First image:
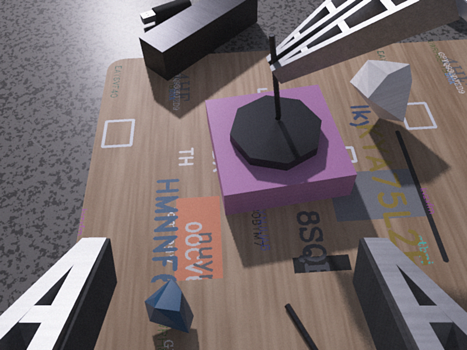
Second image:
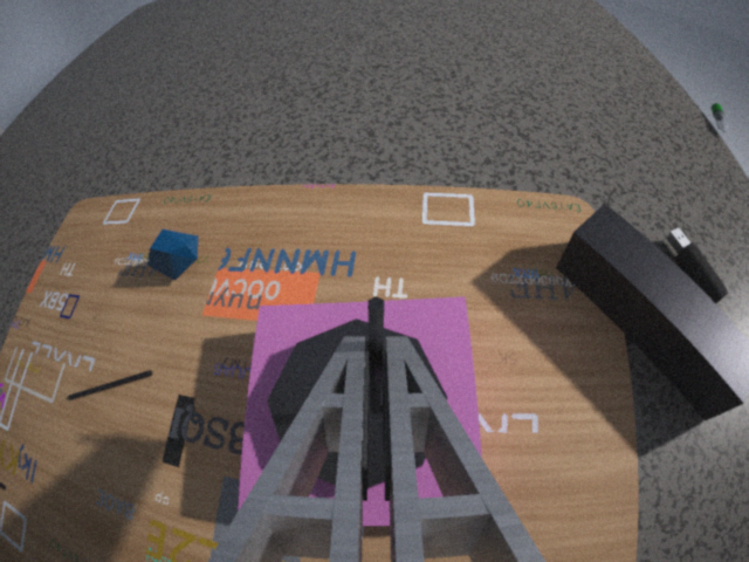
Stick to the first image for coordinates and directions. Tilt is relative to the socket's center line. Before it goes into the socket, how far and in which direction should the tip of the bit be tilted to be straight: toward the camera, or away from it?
3.3° away from the camera

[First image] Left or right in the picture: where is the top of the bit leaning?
Left

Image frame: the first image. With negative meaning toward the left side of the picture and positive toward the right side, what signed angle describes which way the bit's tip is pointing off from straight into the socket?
+7.1°

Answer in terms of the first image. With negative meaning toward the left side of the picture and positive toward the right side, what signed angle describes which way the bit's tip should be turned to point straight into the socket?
-7.1°
